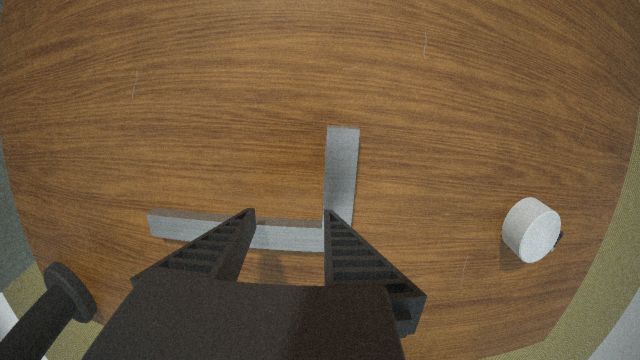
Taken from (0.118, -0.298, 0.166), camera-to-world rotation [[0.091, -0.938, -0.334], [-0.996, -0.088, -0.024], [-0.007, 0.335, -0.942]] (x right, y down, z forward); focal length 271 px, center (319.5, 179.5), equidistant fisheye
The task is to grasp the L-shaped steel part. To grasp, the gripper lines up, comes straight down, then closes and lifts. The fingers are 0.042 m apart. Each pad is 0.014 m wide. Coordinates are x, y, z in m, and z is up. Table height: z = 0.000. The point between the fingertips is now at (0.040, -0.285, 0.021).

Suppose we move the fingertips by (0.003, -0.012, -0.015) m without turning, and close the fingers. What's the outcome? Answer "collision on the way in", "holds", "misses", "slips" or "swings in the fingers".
collision on the way in

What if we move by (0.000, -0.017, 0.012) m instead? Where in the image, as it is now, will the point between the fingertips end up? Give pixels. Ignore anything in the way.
(317, 231)

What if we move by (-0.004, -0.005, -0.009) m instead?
(297, 219)

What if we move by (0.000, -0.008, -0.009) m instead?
(303, 213)
